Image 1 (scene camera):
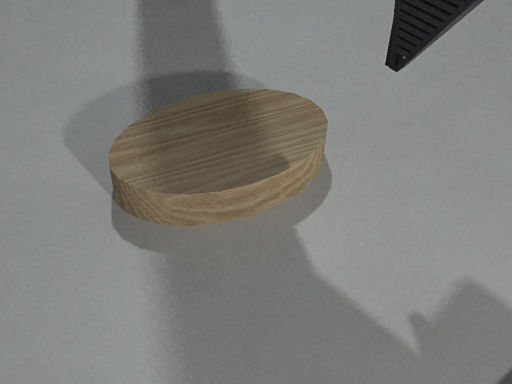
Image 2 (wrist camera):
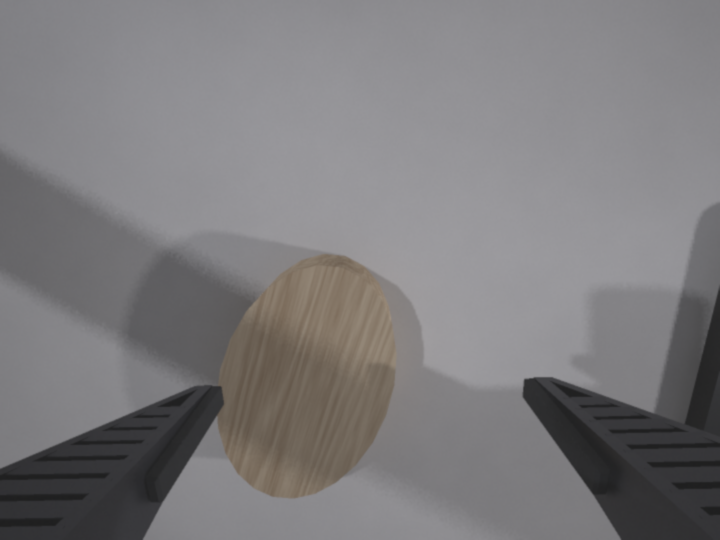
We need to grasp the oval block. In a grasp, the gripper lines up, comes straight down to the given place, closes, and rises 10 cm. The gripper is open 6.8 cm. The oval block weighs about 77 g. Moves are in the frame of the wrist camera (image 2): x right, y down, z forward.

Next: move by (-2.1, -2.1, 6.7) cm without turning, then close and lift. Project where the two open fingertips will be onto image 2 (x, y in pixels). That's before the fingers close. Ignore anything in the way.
(234, 288) and (398, 283)

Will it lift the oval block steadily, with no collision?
No.
